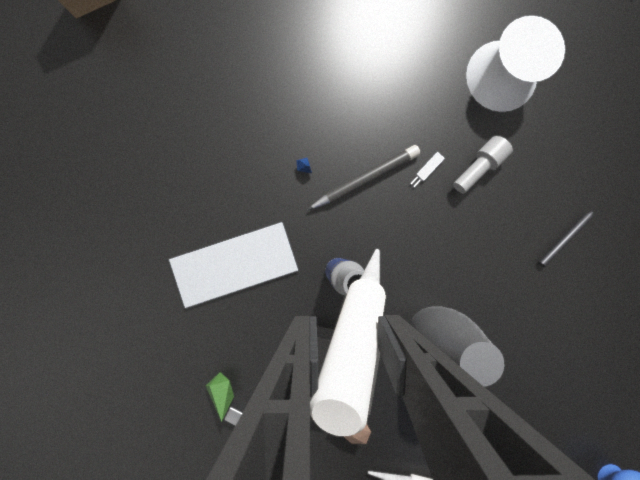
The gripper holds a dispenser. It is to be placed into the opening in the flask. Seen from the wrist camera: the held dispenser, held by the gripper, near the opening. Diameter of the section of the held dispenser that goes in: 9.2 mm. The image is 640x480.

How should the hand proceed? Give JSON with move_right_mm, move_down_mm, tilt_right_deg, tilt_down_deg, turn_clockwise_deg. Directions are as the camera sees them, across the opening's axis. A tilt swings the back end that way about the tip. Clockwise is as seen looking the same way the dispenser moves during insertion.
{"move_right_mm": -5.8, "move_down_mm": 17.3, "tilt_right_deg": 16, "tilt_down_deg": -24, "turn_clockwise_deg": 0}
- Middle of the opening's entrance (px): (358,285)
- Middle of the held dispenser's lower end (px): (377,251)
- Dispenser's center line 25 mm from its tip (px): (370,278)
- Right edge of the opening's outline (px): (368,285)
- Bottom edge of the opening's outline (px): (358,296)
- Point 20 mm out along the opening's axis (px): (364,289)
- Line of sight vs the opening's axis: 10 deg
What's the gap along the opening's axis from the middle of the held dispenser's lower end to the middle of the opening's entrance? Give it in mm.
Can't tell exactly when looking along the axis: roughly 18 to 37 mm. A side view would help.
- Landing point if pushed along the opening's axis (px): (369,250)
